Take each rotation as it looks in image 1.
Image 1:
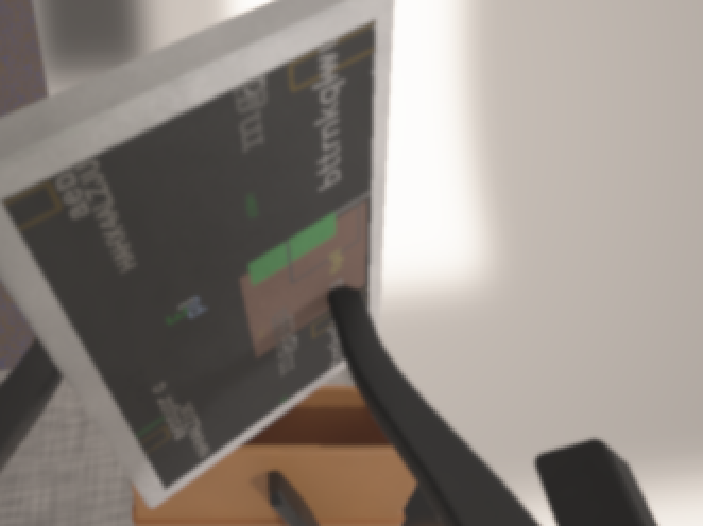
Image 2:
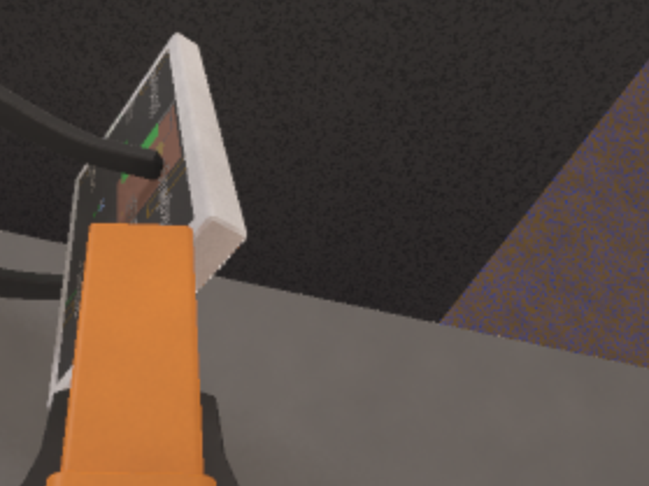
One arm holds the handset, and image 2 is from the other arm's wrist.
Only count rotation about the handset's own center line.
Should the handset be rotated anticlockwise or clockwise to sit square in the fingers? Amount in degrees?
clockwise, 31°
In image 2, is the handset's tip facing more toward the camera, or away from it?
toward
